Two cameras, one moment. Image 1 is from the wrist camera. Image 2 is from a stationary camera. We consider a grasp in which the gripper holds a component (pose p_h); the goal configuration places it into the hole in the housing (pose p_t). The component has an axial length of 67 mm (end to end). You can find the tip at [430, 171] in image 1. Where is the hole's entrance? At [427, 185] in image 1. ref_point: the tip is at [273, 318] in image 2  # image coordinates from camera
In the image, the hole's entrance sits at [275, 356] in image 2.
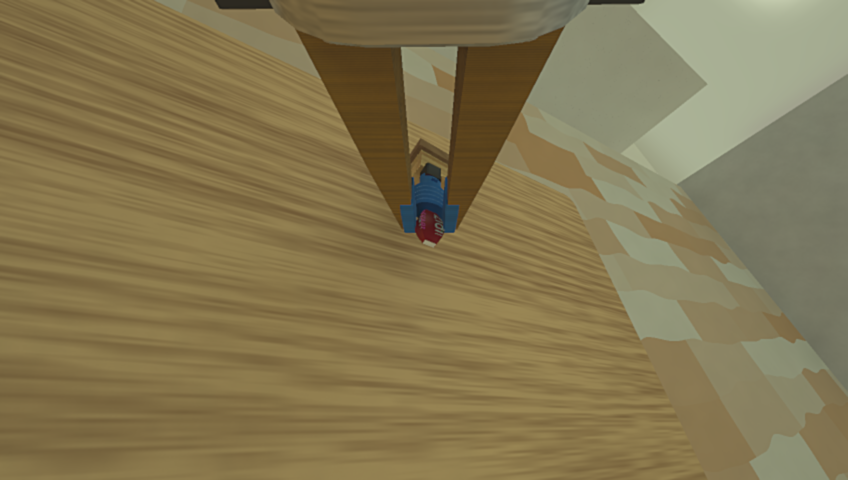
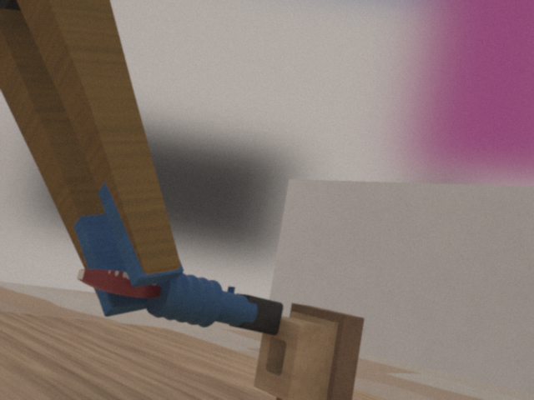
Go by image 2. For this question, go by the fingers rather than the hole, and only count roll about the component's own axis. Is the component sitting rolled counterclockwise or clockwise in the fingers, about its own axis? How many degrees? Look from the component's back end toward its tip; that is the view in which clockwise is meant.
29 deg clockwise

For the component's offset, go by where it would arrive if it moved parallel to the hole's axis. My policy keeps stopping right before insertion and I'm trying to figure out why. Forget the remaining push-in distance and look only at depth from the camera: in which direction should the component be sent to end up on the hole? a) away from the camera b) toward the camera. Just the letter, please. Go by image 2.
b

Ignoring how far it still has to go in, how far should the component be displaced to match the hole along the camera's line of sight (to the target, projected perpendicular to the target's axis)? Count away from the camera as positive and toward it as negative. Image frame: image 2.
-3.5 mm

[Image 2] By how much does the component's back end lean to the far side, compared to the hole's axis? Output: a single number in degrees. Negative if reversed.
-1

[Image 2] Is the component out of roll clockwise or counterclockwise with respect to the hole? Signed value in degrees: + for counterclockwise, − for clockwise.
3

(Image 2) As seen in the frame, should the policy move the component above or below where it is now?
Below

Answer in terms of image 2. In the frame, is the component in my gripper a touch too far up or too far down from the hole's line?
up
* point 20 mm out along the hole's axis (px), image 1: [425, 205]
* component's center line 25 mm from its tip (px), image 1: [430, 194]
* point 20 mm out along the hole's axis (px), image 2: [221, 350]
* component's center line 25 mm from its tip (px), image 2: [207, 303]
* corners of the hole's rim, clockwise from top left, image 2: [270, 336], [286, 341], [281, 376], [265, 370]
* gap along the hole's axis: 0.8 mm
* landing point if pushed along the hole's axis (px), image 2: [275, 318]
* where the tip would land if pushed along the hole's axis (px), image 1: [430, 170]

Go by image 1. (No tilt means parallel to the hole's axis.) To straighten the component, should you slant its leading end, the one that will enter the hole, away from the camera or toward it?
toward

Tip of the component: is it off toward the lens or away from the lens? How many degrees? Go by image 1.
Away from the lens, 4°
